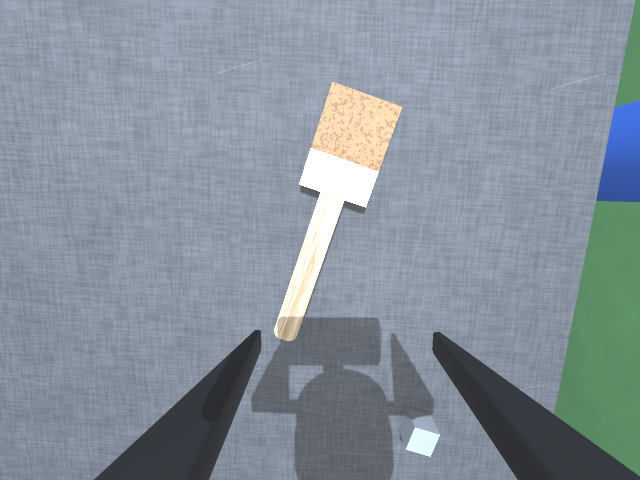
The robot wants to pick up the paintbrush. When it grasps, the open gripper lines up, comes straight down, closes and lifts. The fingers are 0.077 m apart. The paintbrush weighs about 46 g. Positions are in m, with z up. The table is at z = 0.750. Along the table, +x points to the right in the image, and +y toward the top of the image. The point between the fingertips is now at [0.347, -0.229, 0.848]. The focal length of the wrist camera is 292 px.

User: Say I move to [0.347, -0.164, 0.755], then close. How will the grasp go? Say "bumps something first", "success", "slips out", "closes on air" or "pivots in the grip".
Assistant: success

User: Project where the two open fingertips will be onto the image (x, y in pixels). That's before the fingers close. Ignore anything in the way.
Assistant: [286, 193] and [392, 193]

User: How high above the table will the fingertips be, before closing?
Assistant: 0.005 m
